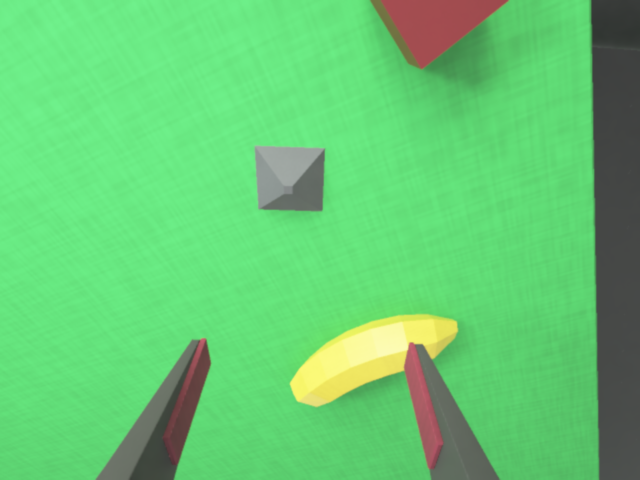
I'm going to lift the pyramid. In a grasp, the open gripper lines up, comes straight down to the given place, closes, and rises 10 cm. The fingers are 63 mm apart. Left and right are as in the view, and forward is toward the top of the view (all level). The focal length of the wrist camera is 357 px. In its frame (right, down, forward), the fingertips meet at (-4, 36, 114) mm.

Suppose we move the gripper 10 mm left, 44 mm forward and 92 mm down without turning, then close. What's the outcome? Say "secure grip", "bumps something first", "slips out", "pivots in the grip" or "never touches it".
never touches it
